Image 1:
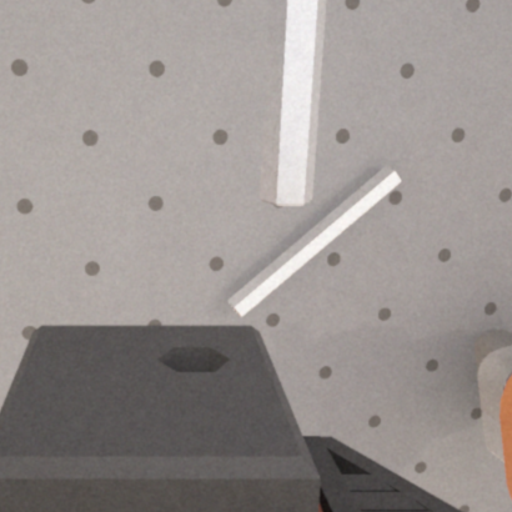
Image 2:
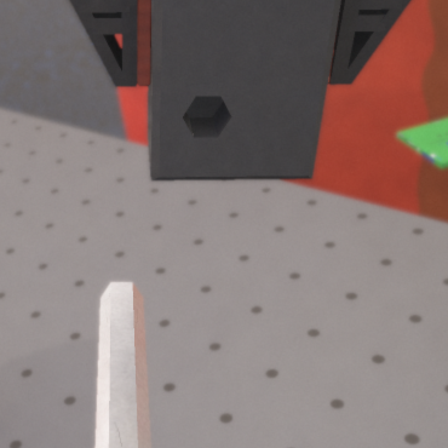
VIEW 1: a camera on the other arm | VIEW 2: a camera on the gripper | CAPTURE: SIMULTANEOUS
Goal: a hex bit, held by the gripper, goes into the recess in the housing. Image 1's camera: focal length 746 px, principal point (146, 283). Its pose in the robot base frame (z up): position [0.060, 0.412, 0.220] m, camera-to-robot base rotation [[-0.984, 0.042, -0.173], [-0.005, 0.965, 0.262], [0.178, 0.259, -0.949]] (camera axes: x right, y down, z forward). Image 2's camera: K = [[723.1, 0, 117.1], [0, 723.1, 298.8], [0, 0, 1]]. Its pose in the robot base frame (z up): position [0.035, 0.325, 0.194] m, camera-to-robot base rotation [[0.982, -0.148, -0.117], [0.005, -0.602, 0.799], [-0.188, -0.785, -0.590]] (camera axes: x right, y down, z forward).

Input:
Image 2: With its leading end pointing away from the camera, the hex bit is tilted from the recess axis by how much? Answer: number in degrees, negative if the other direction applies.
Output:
2

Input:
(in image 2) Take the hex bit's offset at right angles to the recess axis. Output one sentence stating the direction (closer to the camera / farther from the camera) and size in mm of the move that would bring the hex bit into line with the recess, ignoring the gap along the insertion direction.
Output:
Move it 26 mm closer to the camera.

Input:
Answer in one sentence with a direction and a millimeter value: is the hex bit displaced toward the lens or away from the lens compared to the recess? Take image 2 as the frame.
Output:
It is displaced 26 mm away from the lens.
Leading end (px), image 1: (285, 201)
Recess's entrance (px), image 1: (193, 359)
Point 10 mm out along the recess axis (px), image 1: (195, 274)
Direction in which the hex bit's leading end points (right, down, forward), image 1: [0.00, 0.95, 0.32]
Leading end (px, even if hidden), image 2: (121, 296)
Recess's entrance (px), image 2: (207, 117)
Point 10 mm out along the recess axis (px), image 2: (213, 140)
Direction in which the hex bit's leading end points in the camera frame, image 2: [0.00, -0.56, 0.83]
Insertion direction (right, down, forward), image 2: [0.00, -0.58, 0.82]
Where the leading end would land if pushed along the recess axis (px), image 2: (121, 258)
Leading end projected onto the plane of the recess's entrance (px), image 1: (281, 286)
